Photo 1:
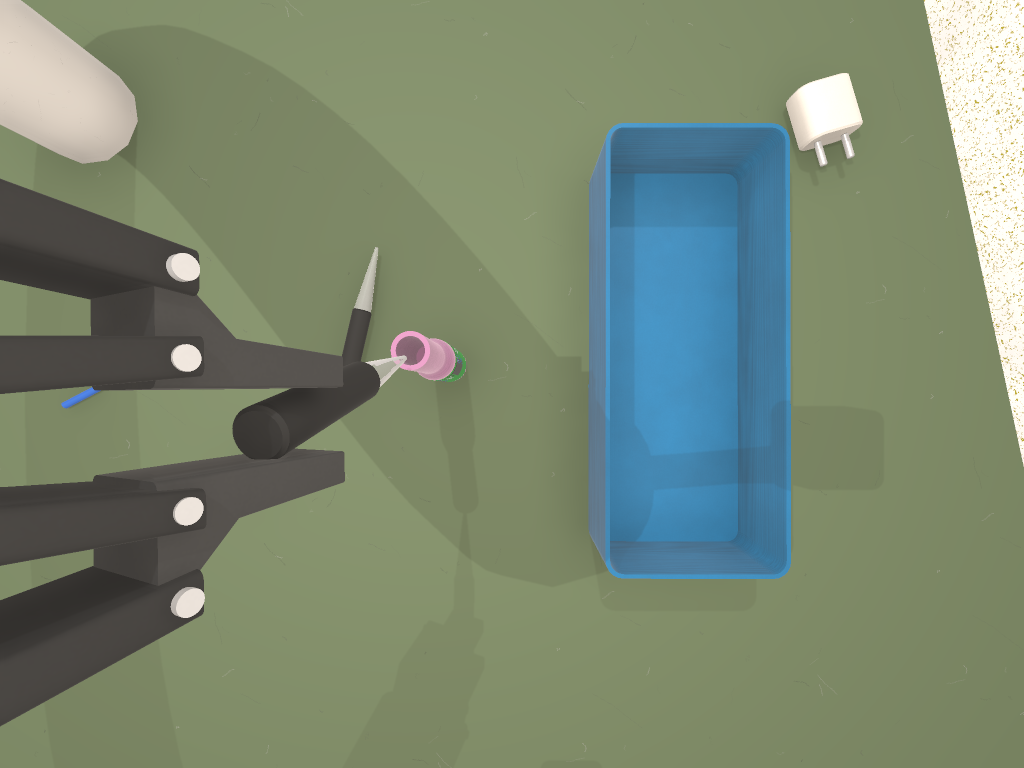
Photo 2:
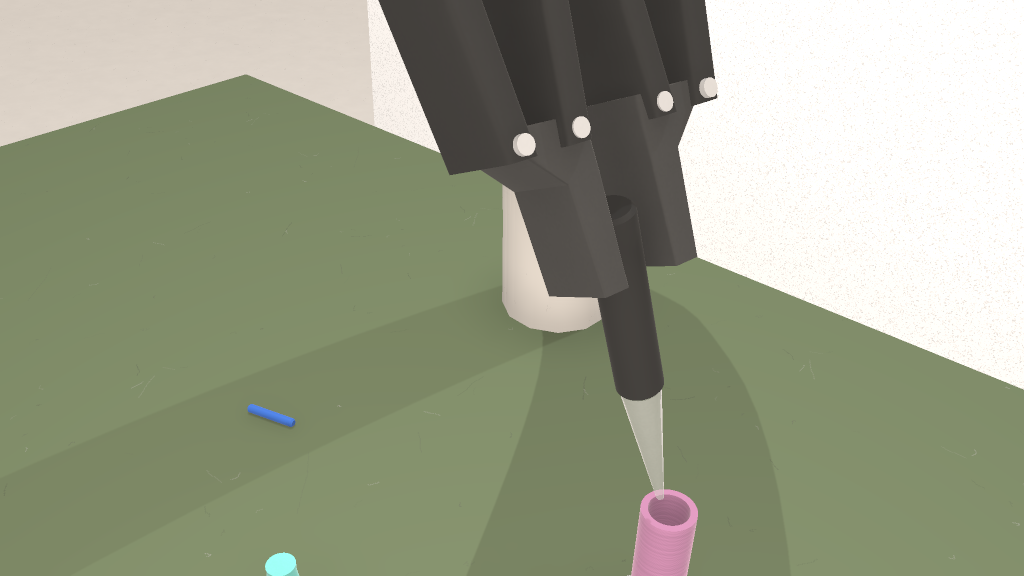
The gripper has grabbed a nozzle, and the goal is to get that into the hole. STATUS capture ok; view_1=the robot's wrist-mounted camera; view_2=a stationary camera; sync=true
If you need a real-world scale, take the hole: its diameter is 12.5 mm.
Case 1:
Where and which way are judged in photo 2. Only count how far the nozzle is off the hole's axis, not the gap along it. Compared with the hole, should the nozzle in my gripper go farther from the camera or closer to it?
It should go farther from the camera.
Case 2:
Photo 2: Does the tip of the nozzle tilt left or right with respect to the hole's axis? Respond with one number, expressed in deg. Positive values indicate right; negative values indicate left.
12
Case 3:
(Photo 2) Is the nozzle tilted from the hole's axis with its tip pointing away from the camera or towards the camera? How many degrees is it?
Away, 7 degrees
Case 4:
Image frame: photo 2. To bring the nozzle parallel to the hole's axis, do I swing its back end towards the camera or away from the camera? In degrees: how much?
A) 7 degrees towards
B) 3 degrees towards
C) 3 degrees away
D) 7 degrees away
D
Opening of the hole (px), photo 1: [410, 350]
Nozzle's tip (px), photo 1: [404, 358]
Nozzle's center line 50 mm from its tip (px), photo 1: [354, 384]
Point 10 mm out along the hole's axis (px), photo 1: [405, 348]
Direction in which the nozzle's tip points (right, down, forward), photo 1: [0.09, -0.22, 0.97]
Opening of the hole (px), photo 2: [669, 509]
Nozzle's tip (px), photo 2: [660, 496]
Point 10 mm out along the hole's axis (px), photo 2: [673, 484]
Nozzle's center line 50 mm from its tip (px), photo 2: [637, 369]
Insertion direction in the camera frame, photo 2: [-0.02, 0.84, 0.54]
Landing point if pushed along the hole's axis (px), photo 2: [657, 512]
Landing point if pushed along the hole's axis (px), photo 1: [407, 359]
